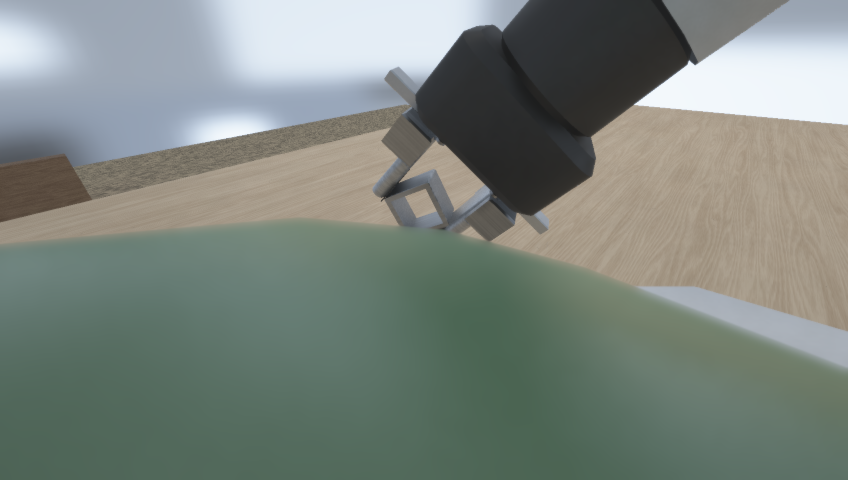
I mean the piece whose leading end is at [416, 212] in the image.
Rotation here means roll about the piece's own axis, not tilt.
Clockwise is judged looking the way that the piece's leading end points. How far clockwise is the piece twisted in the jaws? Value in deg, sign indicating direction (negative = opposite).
-23
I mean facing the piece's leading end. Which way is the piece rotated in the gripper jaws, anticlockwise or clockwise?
Clockwise
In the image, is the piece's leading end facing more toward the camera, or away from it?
Toward
